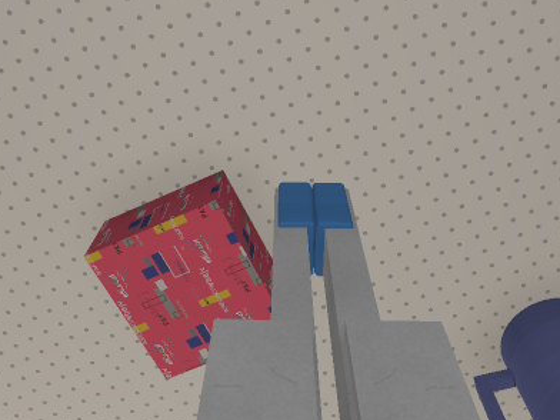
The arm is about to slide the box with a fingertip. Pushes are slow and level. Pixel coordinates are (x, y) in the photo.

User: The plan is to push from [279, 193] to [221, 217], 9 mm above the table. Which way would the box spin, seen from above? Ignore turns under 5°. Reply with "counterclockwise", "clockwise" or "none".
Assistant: counterclockwise
